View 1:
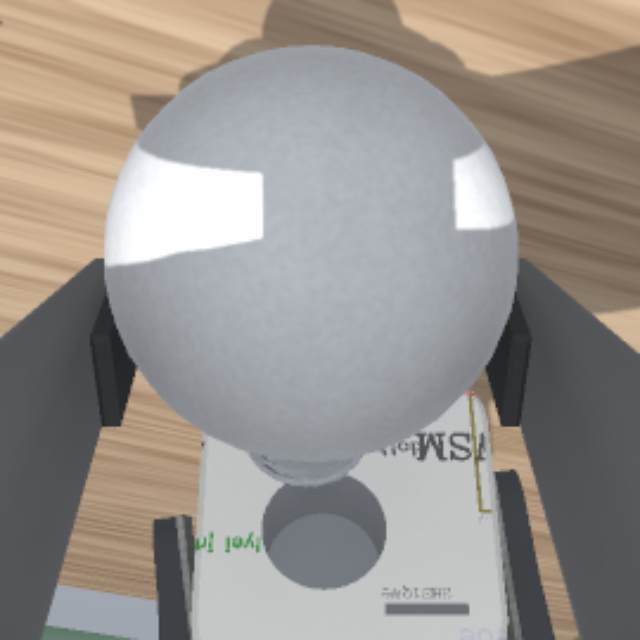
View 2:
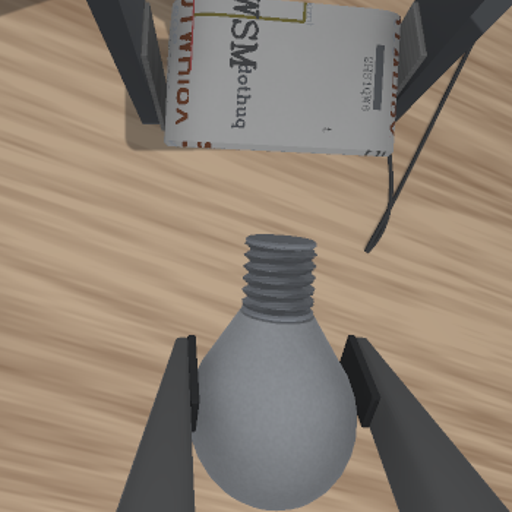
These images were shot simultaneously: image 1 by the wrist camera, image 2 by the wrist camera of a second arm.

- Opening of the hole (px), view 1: (324, 528)
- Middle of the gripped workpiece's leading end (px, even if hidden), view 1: (305, 428)
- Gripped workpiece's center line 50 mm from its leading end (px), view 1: (313, 185)
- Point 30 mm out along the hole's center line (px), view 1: (326, 436)
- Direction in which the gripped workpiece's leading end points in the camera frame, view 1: [-0.03, 0.48, 0.88]
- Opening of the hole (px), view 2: (281, 151)
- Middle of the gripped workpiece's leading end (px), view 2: (281, 238)
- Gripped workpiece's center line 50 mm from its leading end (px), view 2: (268, 457)
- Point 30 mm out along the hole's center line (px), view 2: (274, 288)
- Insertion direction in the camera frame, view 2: [0.05, -1.00, -0.02]
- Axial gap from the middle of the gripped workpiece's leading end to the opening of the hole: 20 mm
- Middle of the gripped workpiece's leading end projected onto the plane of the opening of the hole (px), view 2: (285, 151)
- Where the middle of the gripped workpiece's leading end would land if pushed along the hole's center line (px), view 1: (306, 489)
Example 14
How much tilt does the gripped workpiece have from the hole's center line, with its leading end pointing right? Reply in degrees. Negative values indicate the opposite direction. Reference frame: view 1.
-1
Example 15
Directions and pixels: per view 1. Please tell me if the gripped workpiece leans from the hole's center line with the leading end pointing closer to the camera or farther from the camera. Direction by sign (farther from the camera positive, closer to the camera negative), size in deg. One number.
+2
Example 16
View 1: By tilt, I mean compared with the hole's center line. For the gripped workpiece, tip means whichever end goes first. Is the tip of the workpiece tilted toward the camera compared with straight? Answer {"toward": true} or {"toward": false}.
{"toward": false}
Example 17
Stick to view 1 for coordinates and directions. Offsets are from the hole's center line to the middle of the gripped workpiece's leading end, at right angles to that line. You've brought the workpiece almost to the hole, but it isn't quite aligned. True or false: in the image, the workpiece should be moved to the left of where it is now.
False
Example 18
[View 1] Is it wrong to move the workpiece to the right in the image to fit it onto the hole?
No
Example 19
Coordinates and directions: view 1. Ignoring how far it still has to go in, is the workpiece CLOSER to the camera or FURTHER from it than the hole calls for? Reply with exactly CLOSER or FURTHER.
FURTHER
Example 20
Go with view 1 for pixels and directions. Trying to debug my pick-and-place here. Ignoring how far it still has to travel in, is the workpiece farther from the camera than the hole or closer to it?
Farther
